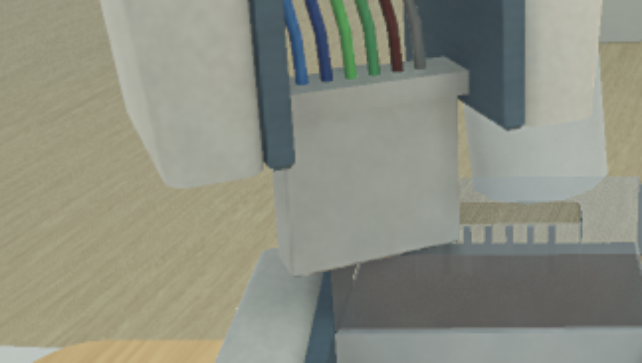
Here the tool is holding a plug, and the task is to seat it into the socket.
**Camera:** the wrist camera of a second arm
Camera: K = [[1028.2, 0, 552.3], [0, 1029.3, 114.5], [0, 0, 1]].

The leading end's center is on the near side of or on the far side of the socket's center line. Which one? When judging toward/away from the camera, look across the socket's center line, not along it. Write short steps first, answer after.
Leading end at (371,249), socket at (498,212)
Gap along the axis ≈ 0.2 mm
Pushed straight in, it lands at (371,251)
Its miss has a component of 33.6 px to the near side
Scale that way ≈ 4.65 px/mm
Offset = 33.6 / 4.65 = 7.2 mm
Answer: Near side
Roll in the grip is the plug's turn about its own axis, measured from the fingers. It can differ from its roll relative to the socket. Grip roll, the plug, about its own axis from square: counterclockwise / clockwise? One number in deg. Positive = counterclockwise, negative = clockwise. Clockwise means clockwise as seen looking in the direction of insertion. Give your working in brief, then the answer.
Across its leading end, its midline runs from (285,268) to (451,232)
Square in the fingers, that would run from (285,268) to (451,232)
So it's rolled about 0°
Answer: 0
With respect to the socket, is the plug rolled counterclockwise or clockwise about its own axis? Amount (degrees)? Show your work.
Across its leading end, its midline runs from (285,268) to (451,232)
Matched to the socket, that would run from (283,250) to (458,249)
So it's rolled about 27° counterclockwise
Answer: Counterclockwise, 27°
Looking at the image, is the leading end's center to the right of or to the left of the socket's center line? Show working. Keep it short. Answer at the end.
Leading end at (371,249), socket at (498,212)
Gap along the axis ≈ 0.2 mm
Pushed straight in, it lands at (371,251)
Its miss has a component of 127.9 px left
Scale that way ≈ 11.17 px/mm
Offset = 127.9 / 11.17 = 11.5 mm
Answer: Left
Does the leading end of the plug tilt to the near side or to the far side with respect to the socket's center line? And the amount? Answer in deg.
0°
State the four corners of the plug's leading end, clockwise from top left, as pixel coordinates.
(277,257), (441,223), (462,242), (292,279)
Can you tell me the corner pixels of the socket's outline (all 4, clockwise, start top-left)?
(418,202), (579,201), (582,223), (413,224)
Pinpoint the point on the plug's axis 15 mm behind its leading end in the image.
(363,82)
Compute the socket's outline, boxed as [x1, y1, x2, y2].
[413, 201, 582, 224]
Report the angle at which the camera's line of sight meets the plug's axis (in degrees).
64°
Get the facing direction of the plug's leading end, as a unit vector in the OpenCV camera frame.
[-0.01, 0.95, 0.32]
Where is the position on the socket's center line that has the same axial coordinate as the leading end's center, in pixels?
(498,210)
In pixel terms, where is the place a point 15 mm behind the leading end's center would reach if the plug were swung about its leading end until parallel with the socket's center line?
(362,82)
